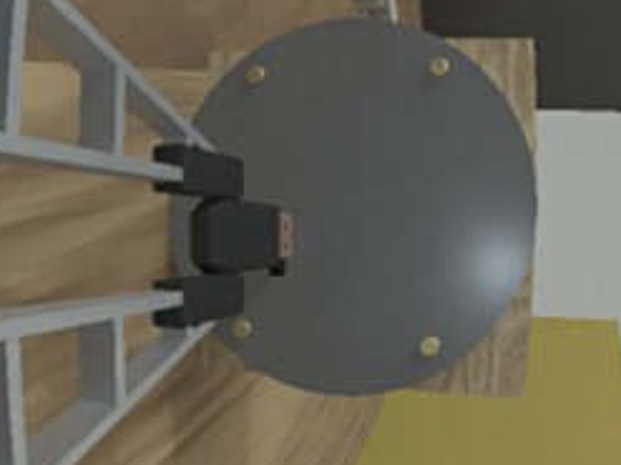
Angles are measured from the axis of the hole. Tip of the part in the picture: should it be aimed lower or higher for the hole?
lower
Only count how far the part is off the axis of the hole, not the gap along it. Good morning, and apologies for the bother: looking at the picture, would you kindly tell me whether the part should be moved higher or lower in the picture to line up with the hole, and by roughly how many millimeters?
Lower, by 6 mm
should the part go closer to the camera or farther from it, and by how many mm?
farther from the camera, 2 mm
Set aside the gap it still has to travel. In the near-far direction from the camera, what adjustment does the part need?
Move it farther from the camera.
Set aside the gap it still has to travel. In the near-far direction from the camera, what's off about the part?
It's too near the camera.
